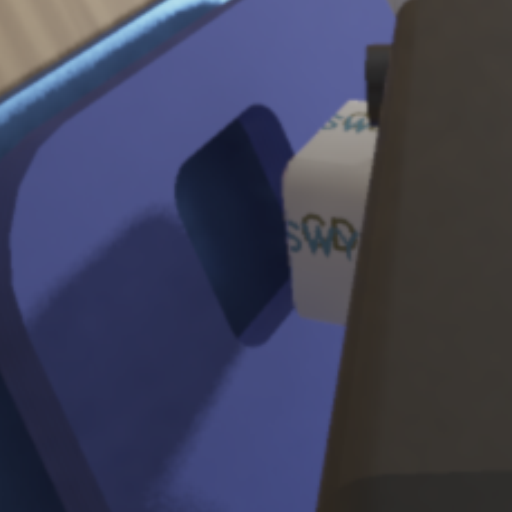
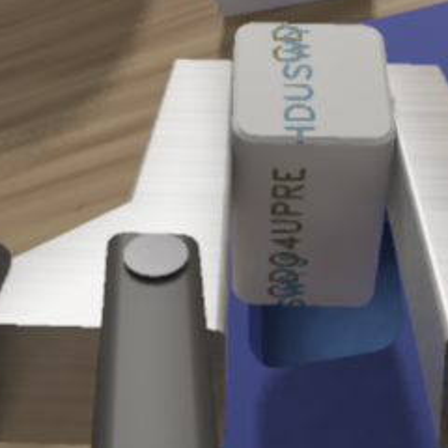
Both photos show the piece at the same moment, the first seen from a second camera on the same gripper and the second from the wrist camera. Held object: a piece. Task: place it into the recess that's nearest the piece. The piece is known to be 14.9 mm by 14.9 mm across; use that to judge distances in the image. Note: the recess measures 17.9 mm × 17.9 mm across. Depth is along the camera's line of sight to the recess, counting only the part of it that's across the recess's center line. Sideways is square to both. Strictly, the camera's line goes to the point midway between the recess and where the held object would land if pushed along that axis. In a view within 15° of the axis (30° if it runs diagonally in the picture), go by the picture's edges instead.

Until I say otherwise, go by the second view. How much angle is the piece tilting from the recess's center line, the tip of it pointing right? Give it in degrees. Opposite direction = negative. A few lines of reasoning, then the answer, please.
Tip at (300, 242)
20 mm back along its center line: (308, 121)
If it were straight, that would be at (235, 132)
The difference has a component of 68.2 px right
At about 10.11 px/mm, that's 68.2 / 10.11 = 6.7 mm
Its back end leans asin(6.7 / 20) = 20° that way, so its tip points left
Answer: -20
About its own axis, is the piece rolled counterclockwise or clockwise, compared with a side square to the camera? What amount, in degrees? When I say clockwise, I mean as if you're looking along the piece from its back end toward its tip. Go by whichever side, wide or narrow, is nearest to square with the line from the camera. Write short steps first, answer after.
Across its tip, its midline runs from (237, 241) to (364, 244)
Square to the camera, that would run from (237, 235) to (364, 249)
So it's rolled about 5° counterclockwise
Answer: Counterclockwise, 5°
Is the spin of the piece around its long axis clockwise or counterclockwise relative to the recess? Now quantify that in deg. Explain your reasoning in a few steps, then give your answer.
Across its tip, its midline runs from (237, 241) to (364, 244)
Matched to the recess, that would run from (237, 241) to (364, 244)
So it's rolled about 0°
Answer: 0°
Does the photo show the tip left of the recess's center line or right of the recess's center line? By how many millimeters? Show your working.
Tip at (300, 242), recess at (322, 279)
Gap along the axis ≈ 7.6 mm
Pushed straight in, it lands at (322, 279)
Its miss has a component of 0.5 px right
Scale that way ≈ 8.89 px/mm
Offset = 0.5 / 8.89 = 0.1 mm
Answer: Right, 0.1 mm
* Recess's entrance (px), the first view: (257, 219)
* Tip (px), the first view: (323, 204)
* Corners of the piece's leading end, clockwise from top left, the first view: (350, 99), (361, 233), (295, 319), (280, 170)
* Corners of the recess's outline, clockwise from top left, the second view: (248, 224), (389, 194), (408, 345), (248, 373)
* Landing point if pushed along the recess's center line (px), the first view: (258, 219)
